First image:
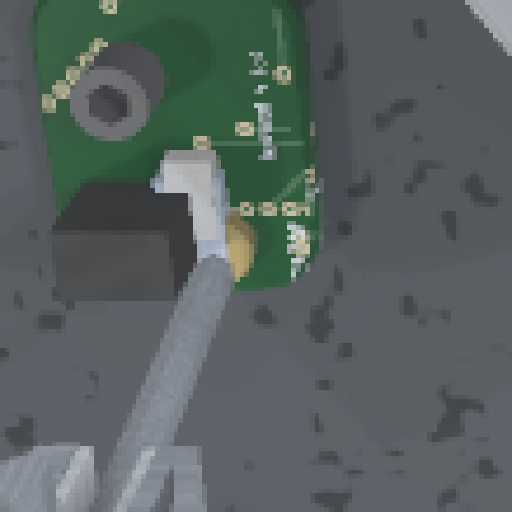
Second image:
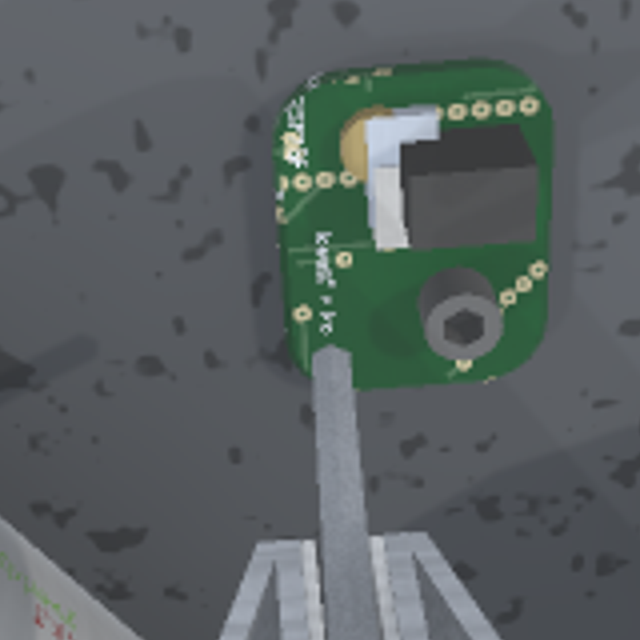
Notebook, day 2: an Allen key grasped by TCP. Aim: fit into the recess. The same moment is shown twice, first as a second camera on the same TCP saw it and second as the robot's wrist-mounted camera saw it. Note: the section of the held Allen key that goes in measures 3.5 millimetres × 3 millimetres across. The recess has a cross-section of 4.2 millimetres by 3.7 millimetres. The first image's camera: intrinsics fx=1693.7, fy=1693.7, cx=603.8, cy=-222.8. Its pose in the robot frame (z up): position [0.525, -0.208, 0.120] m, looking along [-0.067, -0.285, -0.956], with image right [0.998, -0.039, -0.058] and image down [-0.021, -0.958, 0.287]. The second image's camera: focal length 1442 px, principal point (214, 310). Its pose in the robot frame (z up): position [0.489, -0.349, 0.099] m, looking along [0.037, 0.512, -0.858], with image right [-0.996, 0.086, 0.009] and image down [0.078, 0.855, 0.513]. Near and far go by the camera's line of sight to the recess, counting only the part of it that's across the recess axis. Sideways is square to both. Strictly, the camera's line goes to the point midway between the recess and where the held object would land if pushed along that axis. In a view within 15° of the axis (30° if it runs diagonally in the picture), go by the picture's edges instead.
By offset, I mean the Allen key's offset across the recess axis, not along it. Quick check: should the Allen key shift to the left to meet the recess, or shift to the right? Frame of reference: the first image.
It should shift to the left.

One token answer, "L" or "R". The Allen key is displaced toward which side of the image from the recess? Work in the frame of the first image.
R
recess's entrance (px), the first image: (108, 104)
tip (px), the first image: (215, 270)
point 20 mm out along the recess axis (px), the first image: (22, 225)
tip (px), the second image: (330, 361)
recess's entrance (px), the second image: (464, 328)
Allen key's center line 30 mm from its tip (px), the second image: (349, 610)
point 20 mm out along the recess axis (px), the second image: (503, 458)
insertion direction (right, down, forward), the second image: [-0.01, -0.51, 0.86]
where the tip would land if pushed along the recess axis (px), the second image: (318, 271)
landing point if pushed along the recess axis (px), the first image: (261, 176)
